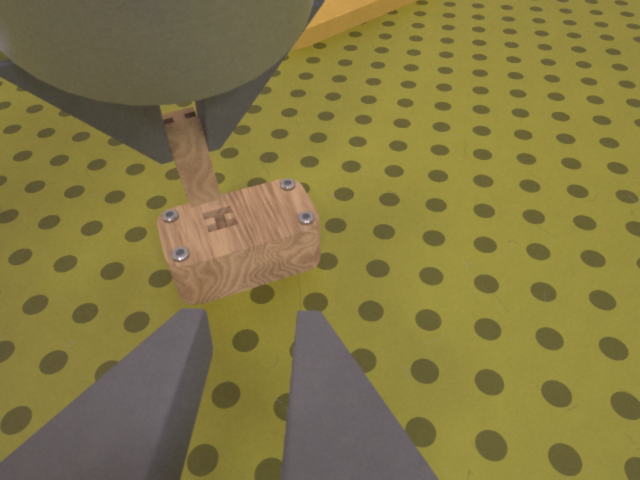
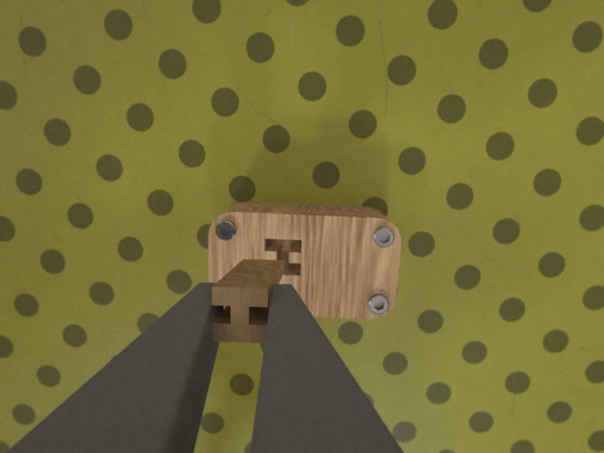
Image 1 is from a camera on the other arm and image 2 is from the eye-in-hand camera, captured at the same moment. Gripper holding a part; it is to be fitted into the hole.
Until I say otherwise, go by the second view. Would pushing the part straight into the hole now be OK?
Not yet. Swing the part's back end 3 deg to the right and 4 deg away from the viewer, pivoting on its tip. Shift the part 3 mm to the right and 3 mm toward the viewer. Then slide it straight in.
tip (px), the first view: (202, 194)
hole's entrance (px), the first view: (219, 218)
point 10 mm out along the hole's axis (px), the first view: (215, 198)
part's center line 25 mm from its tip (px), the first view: (183, 132)
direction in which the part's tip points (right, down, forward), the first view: [0.09, 0.74, 0.67]
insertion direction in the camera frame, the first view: [0.02, 0.69, 0.72]
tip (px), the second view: (263, 279)
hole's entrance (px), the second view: (282, 257)
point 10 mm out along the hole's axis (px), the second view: (280, 266)
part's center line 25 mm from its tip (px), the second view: (244, 307)
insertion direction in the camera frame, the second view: [0.03, -0.19, 0.98]
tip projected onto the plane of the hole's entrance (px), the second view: (269, 263)
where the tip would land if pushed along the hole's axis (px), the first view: (210, 225)
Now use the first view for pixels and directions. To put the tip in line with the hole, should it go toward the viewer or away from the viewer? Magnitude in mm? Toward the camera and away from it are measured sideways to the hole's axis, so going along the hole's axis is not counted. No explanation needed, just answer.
away, 2 mm
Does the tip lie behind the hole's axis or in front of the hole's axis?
in front
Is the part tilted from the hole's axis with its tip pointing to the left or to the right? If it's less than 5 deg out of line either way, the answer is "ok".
ok
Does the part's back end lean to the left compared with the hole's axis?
yes
